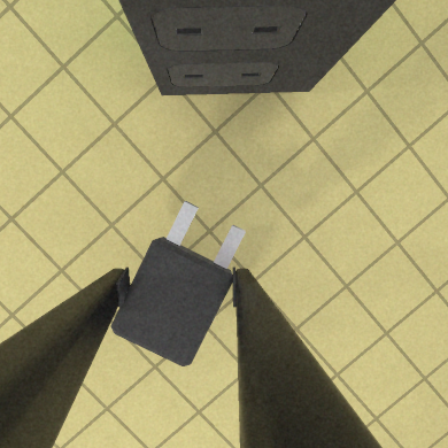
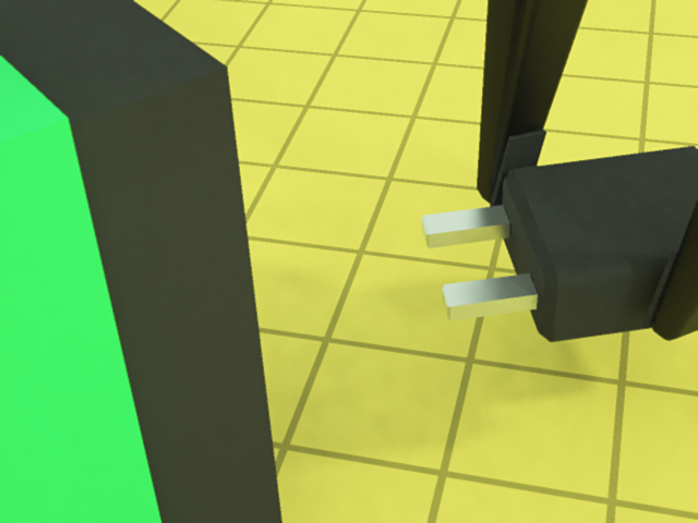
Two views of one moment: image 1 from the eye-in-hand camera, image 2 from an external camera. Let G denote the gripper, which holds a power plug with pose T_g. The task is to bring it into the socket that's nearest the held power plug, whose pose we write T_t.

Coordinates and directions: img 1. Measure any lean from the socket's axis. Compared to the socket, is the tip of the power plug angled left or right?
Right.
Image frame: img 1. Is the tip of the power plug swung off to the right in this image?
Yes.
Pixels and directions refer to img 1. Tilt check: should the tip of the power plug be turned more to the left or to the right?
left
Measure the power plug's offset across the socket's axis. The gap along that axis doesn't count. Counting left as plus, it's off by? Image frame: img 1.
4.9 mm
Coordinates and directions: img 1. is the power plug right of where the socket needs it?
no
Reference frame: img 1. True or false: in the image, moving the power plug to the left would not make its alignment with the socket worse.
False
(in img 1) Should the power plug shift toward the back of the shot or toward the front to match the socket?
Toward the front
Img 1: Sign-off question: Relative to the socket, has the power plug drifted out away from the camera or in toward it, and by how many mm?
Out away from the camera, 6.3 mm
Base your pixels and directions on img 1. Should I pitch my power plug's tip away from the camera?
No.
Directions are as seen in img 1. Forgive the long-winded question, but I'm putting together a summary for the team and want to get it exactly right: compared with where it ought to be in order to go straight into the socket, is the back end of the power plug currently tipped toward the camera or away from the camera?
Toward
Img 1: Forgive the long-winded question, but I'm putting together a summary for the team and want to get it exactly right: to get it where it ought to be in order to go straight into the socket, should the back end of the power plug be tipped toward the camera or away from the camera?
Away
